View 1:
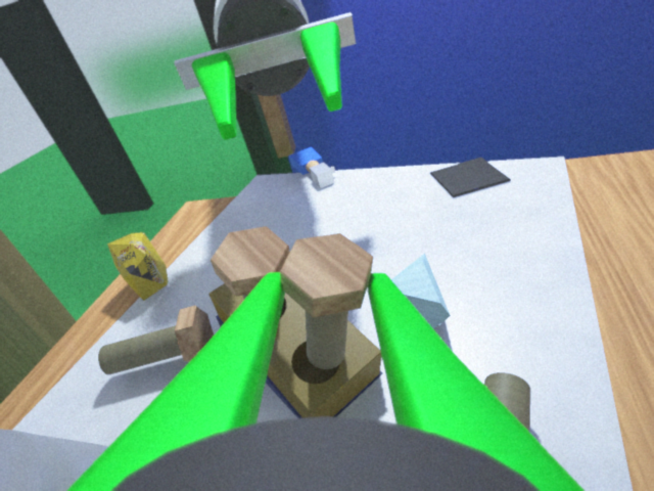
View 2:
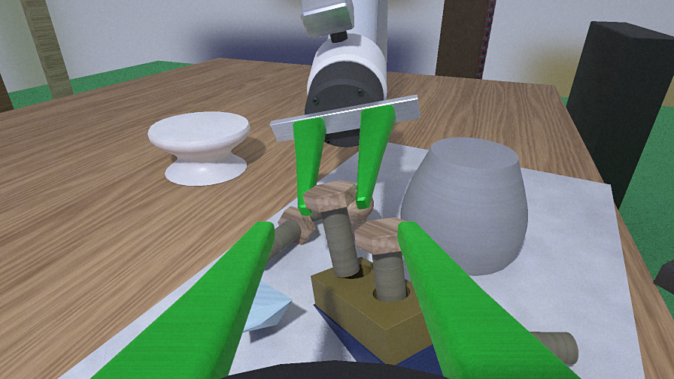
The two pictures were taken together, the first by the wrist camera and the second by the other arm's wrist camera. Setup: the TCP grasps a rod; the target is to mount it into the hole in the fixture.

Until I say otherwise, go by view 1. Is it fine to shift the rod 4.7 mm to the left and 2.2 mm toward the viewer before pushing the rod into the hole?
Not yet. Swing the rod's back end 4° to the left and 2° toward the viewer, pivoting on its tip. Then make that move, and push it straight in.
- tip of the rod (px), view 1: (326, 351)
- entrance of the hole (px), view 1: (315, 360)
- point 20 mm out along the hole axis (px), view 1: (312, 335)
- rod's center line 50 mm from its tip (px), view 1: (327, 271)
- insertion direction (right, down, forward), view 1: [0.05, 0.68, 0.73]
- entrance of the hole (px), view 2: (354, 271)
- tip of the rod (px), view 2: (346, 270)
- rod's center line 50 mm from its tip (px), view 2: (330, 195)
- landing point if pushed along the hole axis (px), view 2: (347, 273)
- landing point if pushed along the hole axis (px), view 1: (326, 354)
